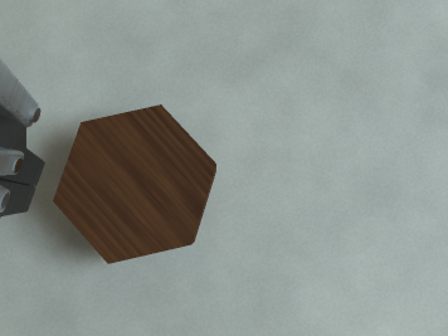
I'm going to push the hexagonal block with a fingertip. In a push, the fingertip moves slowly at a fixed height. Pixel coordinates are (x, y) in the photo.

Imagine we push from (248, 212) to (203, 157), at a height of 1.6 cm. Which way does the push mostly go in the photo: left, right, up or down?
up

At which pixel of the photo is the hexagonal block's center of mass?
(140, 185)

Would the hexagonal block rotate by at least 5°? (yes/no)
yes
